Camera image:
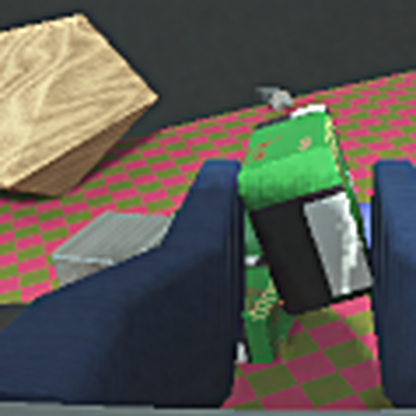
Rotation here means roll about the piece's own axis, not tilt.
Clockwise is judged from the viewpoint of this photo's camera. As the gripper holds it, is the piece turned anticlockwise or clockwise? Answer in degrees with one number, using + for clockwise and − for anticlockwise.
-18
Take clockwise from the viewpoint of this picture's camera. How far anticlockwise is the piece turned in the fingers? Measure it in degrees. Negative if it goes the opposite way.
18
